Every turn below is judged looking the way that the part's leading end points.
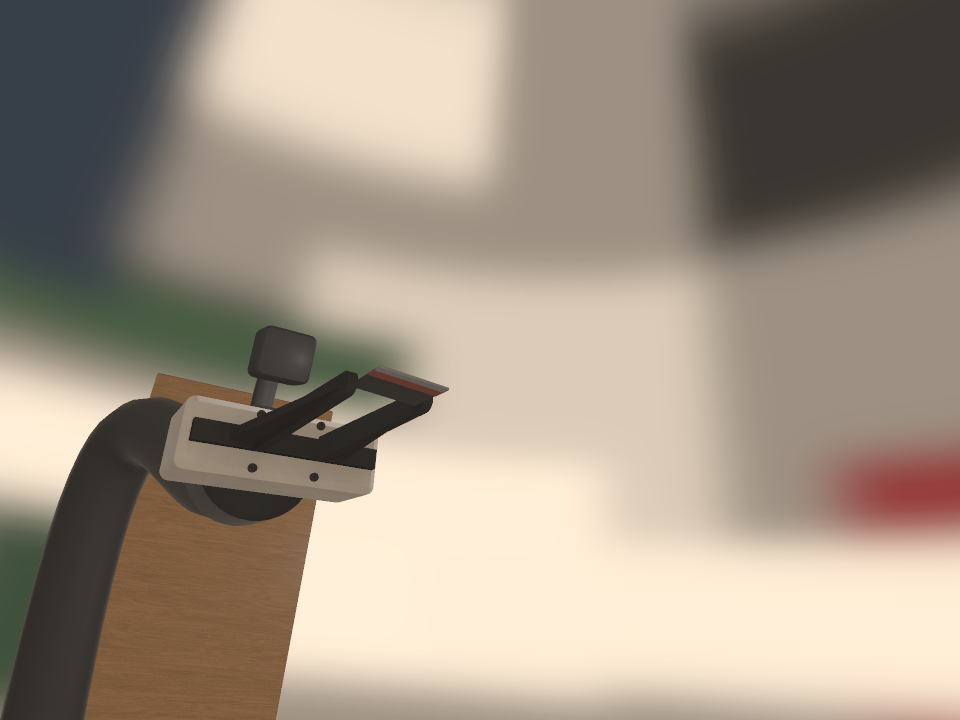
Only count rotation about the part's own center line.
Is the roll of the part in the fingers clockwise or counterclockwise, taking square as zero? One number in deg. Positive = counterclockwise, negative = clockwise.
4
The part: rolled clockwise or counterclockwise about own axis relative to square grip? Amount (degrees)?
4° counterclockwise
